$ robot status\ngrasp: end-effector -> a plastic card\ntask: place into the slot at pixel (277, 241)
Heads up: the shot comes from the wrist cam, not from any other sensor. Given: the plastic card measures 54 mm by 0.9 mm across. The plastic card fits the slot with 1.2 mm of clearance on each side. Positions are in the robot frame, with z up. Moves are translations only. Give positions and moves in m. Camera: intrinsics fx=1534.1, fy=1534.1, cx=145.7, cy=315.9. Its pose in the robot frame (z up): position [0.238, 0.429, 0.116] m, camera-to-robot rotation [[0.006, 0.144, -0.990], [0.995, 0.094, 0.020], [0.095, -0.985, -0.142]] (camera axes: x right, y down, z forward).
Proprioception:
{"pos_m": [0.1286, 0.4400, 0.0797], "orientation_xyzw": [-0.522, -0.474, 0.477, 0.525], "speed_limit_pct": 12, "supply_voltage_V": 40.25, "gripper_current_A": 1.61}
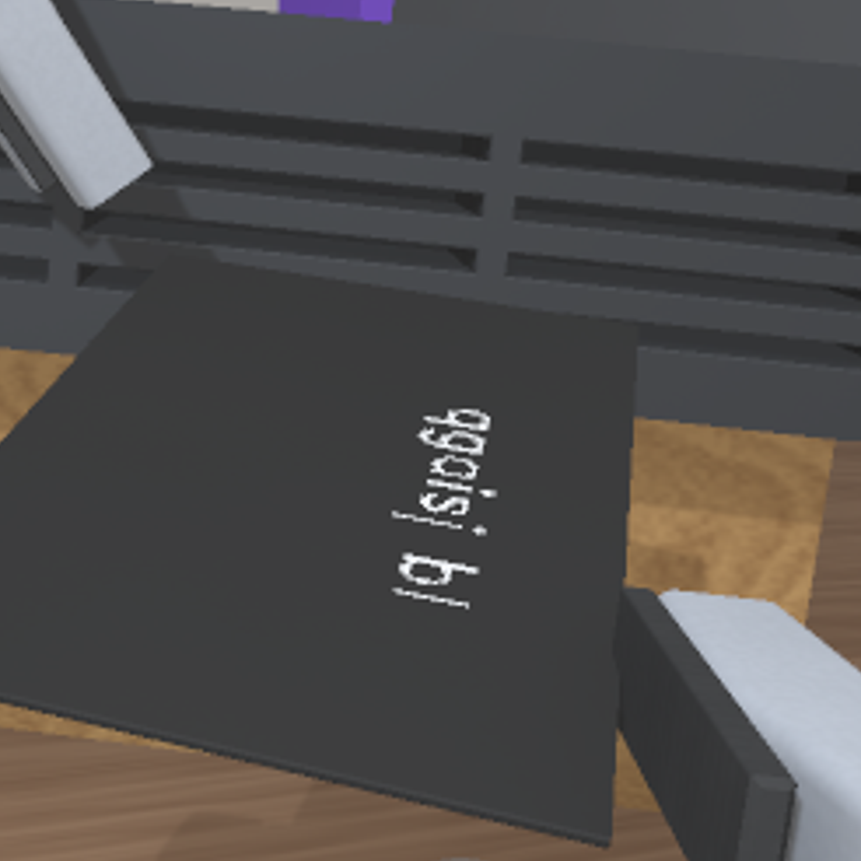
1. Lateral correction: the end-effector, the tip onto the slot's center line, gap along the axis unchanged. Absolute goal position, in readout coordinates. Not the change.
[0.1273, 0.4263, 0.0802]
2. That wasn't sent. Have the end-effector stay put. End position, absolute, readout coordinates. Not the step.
[0.1286, 0.4400, 0.0797]
